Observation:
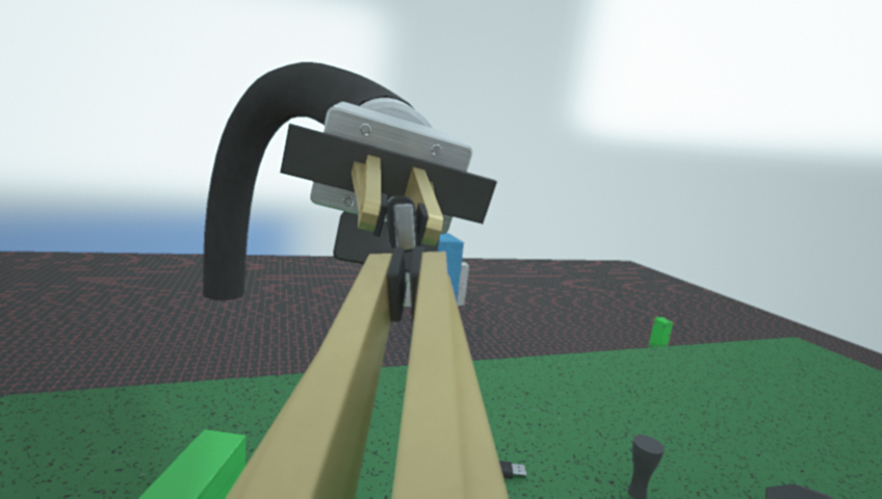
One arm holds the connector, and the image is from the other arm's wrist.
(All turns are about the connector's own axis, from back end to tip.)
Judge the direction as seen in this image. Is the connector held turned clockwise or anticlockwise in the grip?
Anticlockwise
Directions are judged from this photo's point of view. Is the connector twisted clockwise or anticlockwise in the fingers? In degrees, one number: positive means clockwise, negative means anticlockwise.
-18
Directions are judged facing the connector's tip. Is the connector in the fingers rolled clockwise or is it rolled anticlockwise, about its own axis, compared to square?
Anticlockwise
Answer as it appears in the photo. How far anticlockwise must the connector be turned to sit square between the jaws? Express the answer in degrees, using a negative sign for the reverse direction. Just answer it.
-18
